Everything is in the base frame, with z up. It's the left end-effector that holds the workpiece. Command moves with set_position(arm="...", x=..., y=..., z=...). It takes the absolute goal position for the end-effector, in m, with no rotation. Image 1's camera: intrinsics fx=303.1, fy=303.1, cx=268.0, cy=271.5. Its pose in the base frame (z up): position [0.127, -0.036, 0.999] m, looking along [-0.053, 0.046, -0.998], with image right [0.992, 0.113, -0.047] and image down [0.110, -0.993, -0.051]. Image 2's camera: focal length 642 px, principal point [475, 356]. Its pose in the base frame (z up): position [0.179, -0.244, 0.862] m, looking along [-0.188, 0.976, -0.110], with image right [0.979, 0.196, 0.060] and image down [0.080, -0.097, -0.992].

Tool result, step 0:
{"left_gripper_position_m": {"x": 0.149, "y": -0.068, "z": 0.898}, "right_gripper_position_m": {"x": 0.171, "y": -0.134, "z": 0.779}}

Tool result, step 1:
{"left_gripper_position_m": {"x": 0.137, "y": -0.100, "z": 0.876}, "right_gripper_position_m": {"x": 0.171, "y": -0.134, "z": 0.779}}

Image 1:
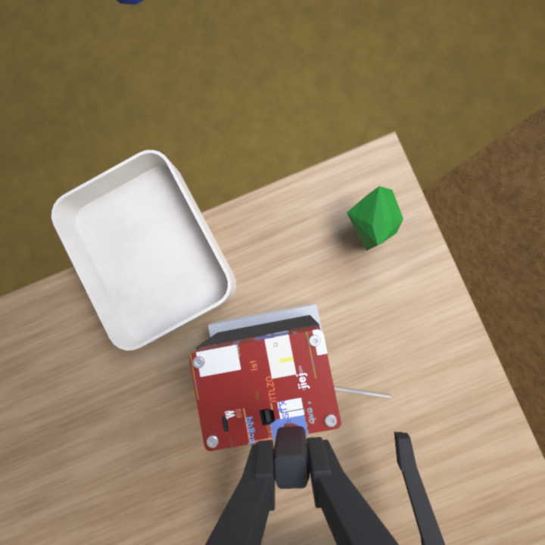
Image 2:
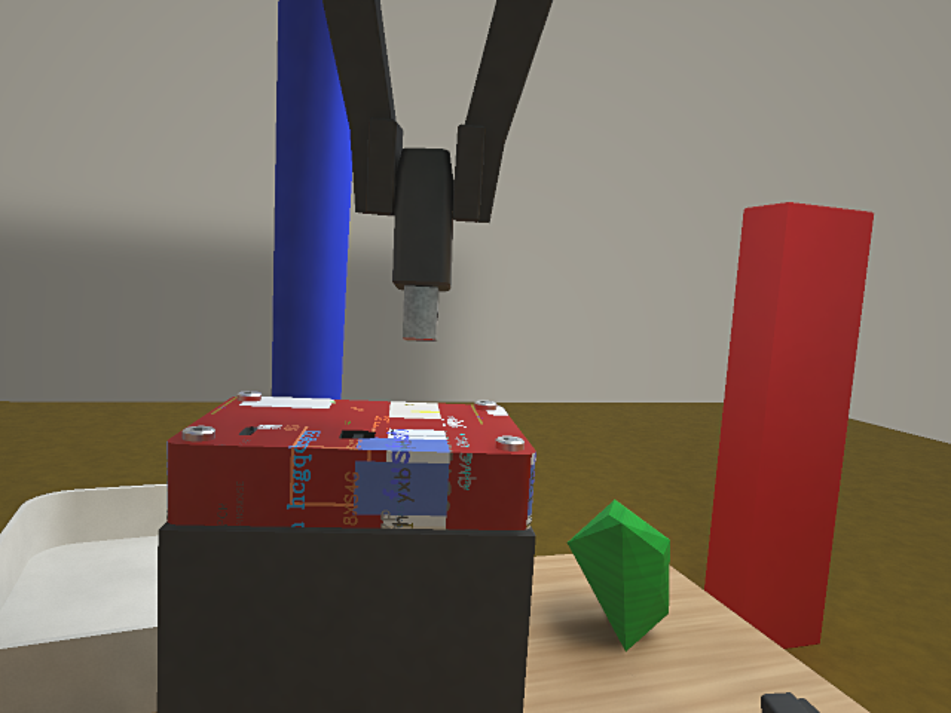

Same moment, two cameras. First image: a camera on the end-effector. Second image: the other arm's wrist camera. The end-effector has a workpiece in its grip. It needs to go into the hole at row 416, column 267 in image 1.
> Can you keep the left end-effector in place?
set_position(arm="left", x=0.137, y=-0.100, z=0.876)

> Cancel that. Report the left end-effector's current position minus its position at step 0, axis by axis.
{"x": -0.012, "y": -0.032, "z": -0.022}

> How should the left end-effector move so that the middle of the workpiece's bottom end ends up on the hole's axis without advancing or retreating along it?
set_position(arm="left", x=0.124, y=-0.104, z=0.876)
